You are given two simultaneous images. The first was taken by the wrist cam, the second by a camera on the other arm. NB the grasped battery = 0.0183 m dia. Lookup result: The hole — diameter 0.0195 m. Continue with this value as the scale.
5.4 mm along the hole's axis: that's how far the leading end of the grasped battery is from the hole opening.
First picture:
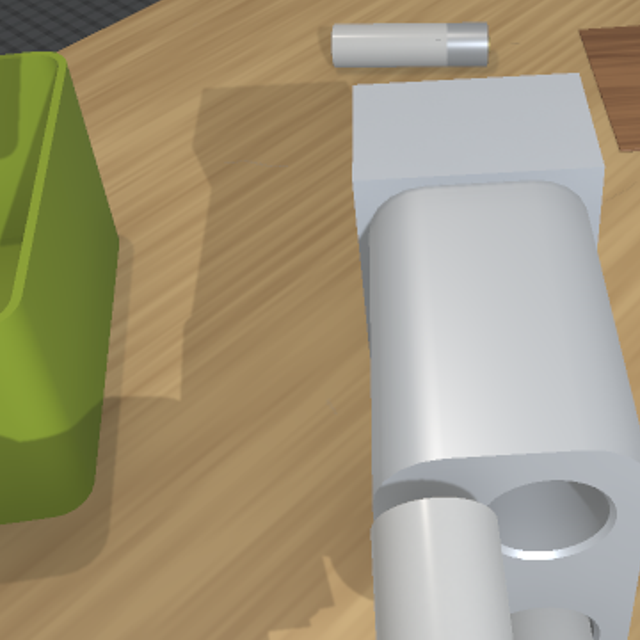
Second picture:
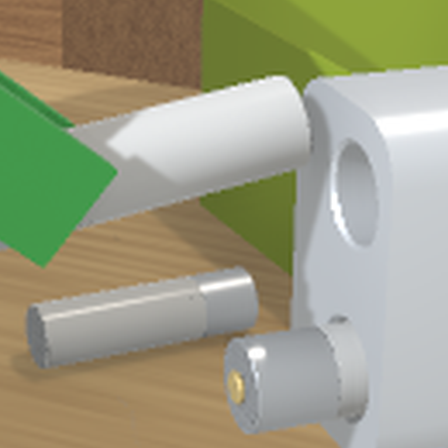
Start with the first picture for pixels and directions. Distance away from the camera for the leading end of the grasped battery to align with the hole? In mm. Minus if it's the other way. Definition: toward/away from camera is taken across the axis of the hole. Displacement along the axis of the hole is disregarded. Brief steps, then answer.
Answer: The first picture: leading end at (434, 524), hole at (547, 521)
The second picture: leading end at (292, 121), hole at (353, 195)
Let g be the gap along the axis, d the offset away from the first picture's camera, and s the offset to the right in the first picture
s ≈ -16.8 mm
In the first picture it looks -1.6 mm out along the axis: 0.84 g + 0.54 d + 0.03 s = -1.6
In the second picture it looks -15.5 mm across the axis (down is positive): 0.94 d + 0.34 s = -15.5
Solving: g = 5.4 mm, d = -10.4 mm
Answer: 10.4
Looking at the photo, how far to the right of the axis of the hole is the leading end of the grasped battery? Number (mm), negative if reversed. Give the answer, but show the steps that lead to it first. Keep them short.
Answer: Leading end at (434, 524), hole at (547, 521)
Gap along the axis ≈ 5.4 mm
Pushed straight in, it lands at (432, 492)
Its miss has a component of 111.6 px to the left
Scale that way ≈ 6.65 px/mm
Offset = 111.6 / 6.65 = 16.8 mm
Answer: -16.8
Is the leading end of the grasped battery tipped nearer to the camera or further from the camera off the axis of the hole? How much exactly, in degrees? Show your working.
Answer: If it were straight, the grasped battery would be seen about 57° from end-on
It's seen about 65° from end-on
Its rear end leans 65 - 57 = 8° further from the camera, so its leading end points nearer to the camera
Answer: 8° nearer
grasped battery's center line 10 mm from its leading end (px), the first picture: (440, 592)
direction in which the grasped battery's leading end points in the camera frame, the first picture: [-0.08, -0.75, 0.66]
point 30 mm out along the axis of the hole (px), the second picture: (202, 214)
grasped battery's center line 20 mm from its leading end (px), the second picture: (195, 146)
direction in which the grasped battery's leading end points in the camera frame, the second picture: [0.91, -0.25, 0.34]
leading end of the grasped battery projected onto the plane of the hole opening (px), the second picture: (317, 118)
